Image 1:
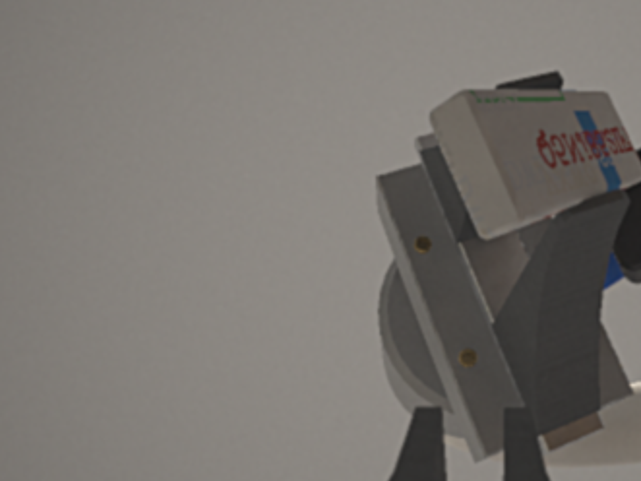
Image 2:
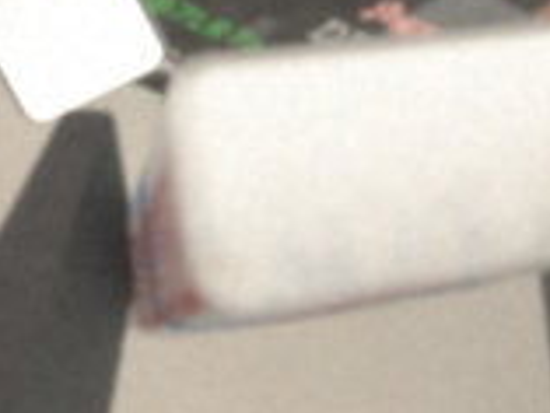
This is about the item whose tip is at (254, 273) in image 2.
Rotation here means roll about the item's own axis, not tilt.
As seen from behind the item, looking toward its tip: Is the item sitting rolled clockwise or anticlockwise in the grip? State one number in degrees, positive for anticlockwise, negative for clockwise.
+9.9
